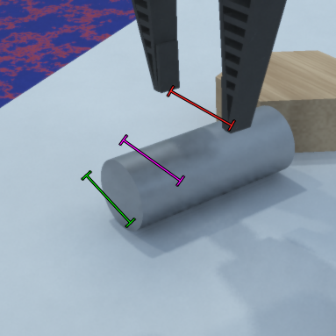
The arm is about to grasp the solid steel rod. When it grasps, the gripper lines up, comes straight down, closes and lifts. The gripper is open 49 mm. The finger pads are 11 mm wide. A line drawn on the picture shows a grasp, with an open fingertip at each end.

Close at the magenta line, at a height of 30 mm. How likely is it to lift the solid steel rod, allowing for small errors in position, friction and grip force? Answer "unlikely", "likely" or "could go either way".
unlikely
